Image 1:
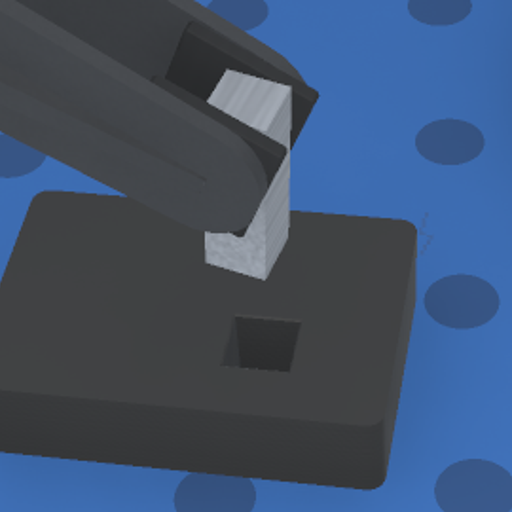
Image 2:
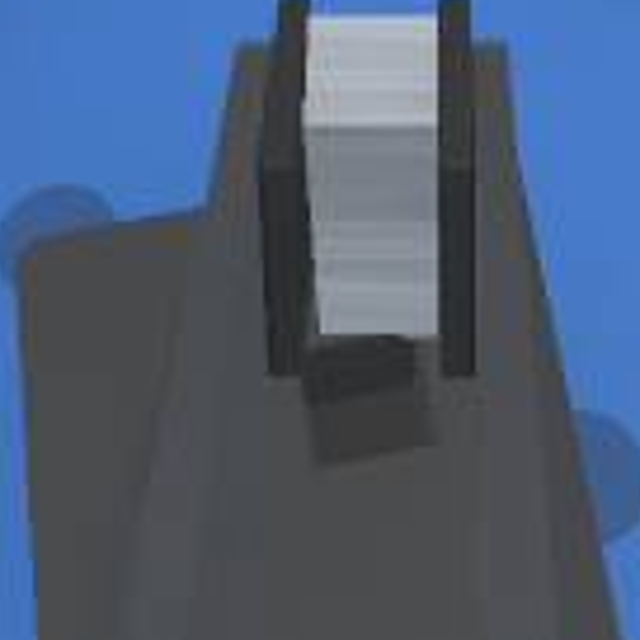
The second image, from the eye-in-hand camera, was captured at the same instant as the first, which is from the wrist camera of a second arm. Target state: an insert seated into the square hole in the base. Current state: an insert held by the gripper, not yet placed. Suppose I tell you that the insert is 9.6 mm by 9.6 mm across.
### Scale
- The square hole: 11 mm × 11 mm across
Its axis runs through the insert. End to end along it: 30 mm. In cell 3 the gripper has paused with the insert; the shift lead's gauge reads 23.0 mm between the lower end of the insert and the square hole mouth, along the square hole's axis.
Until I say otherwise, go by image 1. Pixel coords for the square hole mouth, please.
(261, 342)
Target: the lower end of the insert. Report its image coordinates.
(247, 249)
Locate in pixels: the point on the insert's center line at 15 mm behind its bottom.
(246, 177)
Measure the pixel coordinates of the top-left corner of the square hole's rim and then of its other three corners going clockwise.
(234, 315), (300, 321), (289, 371), (222, 364)
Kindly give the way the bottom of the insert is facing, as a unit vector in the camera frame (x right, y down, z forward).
[-0.03, 0.60, 0.80]
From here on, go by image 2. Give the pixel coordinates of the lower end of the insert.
(380, 281)
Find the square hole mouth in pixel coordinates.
(365, 395)
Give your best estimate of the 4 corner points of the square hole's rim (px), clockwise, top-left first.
(297, 350), (412, 327), (435, 442), (316, 466)
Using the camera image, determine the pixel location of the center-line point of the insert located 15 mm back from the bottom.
(376, 181)
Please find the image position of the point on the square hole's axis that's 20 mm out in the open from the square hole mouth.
(357, 298)
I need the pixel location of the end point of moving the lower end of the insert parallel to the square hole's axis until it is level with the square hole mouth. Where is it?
(387, 394)
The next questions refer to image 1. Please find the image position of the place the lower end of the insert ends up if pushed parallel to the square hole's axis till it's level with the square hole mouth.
(257, 351)
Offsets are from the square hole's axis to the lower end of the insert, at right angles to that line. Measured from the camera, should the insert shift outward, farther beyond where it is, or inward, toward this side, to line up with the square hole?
Outward
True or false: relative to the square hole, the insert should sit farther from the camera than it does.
True
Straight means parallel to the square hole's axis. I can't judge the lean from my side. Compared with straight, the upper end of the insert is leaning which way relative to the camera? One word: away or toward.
toward
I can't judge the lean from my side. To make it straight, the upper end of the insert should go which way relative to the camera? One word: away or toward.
away
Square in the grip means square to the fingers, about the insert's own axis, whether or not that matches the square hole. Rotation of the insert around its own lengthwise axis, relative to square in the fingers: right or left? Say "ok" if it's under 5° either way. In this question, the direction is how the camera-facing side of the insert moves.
ok
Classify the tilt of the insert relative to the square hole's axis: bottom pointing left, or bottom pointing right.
left
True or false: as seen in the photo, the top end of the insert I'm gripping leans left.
False
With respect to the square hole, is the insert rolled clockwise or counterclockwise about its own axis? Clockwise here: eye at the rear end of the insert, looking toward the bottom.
clockwise
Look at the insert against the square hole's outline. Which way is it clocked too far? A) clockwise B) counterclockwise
A
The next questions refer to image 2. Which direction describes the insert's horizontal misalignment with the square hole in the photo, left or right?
Right
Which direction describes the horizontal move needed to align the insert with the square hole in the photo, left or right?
Left
